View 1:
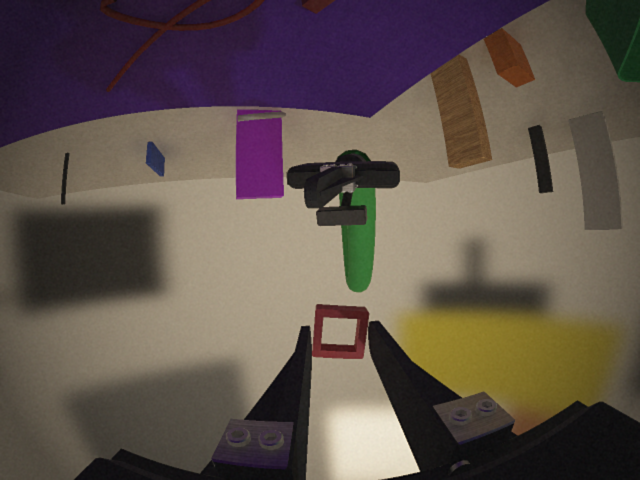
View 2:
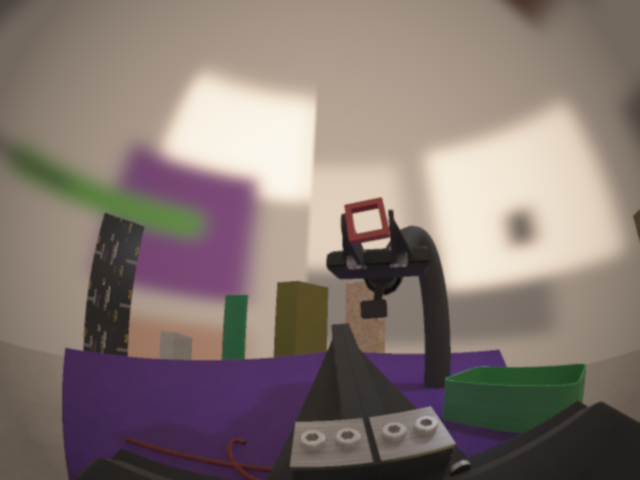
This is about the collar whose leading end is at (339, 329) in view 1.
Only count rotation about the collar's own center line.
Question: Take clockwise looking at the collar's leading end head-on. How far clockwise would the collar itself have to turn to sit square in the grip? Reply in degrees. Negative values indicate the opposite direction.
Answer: 8

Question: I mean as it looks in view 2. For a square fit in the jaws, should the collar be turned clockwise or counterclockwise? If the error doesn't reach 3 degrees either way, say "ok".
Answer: clockwise
